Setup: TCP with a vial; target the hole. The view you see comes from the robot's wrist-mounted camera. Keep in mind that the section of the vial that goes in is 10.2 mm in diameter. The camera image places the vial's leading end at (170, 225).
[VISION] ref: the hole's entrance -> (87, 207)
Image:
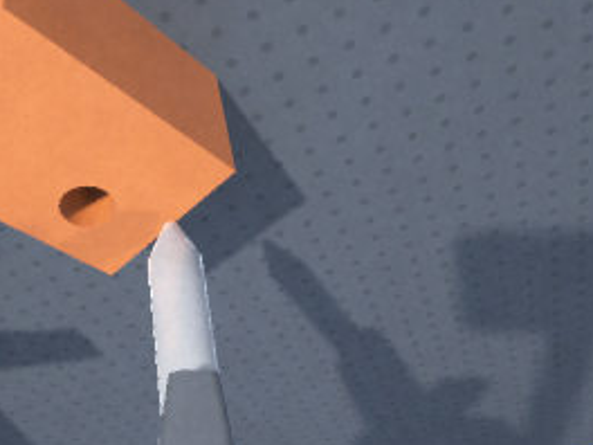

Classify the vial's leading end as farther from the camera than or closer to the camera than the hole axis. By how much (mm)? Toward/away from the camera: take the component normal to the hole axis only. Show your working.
Leading end at (170, 225), hole at (87, 207)
Gap along the axis ≈ 4.9 mm
Pushed straight in, it lands at (168, 208)
Its miss has a component of 5.0 px farther from the camera
Scale that way ≈ 3.66 px/mm
Offset = 5.0 / 3.66 = 1.4 mm
=> 1.4 mm farther
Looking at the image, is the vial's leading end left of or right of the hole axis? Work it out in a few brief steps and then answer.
Leading end at (170, 225), hole at (87, 207)
Gap along the axis ≈ 4.9 mm
Pushed straight in, it lands at (168, 208)
Its miss has a component of 81.1 px right
Scale that way ≈ 5.04 px/mm
Offset = 81.1 / 5.04 = 16.1 mm
=> Right
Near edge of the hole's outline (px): (84, 186)
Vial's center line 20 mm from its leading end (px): (180, 307)
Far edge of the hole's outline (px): (90, 227)
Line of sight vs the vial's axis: 47 degrees
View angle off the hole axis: 44 degrees
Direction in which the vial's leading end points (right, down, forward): [-0.10, -0.80, 0.59]
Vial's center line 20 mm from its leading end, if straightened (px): (179, 306)
